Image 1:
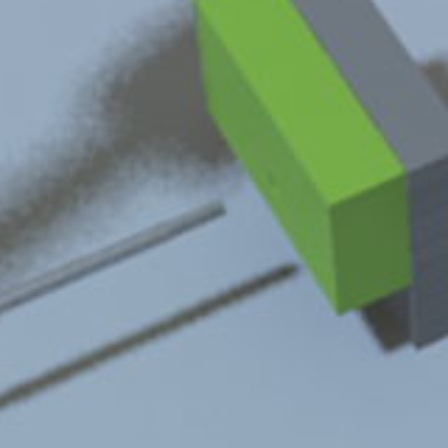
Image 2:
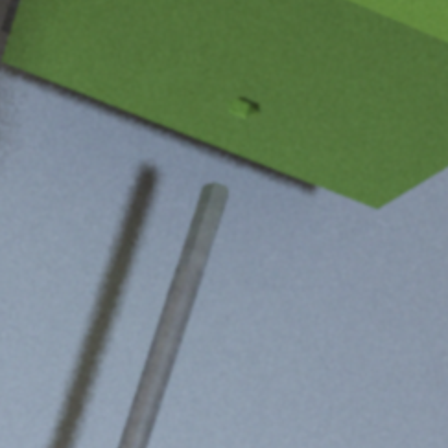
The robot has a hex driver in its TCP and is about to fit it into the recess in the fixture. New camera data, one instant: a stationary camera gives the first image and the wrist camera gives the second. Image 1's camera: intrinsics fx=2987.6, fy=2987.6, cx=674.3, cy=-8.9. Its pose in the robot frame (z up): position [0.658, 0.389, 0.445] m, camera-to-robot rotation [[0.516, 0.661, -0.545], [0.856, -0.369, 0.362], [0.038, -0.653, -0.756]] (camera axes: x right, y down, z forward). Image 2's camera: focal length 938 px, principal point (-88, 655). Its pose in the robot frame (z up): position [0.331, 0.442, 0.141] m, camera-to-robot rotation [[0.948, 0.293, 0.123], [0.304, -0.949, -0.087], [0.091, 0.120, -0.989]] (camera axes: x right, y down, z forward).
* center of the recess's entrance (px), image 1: (272, 185)
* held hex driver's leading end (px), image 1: (222, 206)
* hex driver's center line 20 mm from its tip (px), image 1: (115, 253)
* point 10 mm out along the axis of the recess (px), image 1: (219, 207)
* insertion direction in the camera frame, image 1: [0.86, -0.37, 0.36]
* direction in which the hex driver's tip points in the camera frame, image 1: [0.85, -0.37, 0.37]
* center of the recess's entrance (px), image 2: (243, 107)
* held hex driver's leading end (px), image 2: (216, 188)
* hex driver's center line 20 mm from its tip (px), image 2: (162, 354)
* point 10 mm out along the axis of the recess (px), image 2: (215, 192)
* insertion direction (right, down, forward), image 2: [0.30, -0.95, -0.09]
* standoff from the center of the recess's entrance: 9.5 mm
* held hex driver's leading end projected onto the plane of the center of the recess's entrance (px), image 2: (243, 108)
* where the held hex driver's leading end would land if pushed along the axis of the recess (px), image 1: (272, 185)
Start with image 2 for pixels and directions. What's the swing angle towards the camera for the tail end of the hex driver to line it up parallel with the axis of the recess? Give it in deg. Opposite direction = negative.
0
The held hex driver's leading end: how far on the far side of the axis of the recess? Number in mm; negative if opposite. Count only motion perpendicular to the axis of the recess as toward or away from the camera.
0.0
